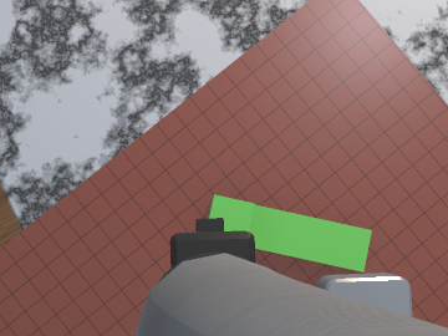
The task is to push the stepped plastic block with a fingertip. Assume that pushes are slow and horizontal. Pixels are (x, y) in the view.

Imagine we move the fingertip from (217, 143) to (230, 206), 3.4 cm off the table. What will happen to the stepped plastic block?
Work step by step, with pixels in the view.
In the view, it goes mostly down.
The center of mass is at (263, 228).
The push's line passes left of the center of mass.
Pushing down, left of the center of mass, turns it counterclockwise.
Answer: It slides, and turns counterclockwise by about 10° (seen from above).
